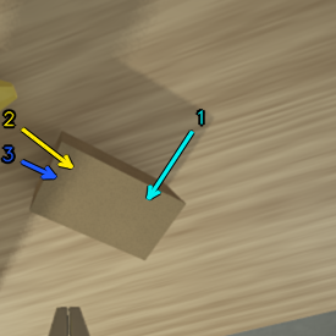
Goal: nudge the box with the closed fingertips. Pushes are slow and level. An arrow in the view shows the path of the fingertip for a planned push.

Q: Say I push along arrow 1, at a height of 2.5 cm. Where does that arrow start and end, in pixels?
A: From (191, 132) to (149, 197)

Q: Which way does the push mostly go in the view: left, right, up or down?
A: down

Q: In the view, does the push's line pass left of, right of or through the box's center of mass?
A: Right of it

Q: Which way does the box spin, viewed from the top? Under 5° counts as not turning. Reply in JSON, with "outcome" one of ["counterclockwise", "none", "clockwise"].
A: {"outcome": "clockwise"}
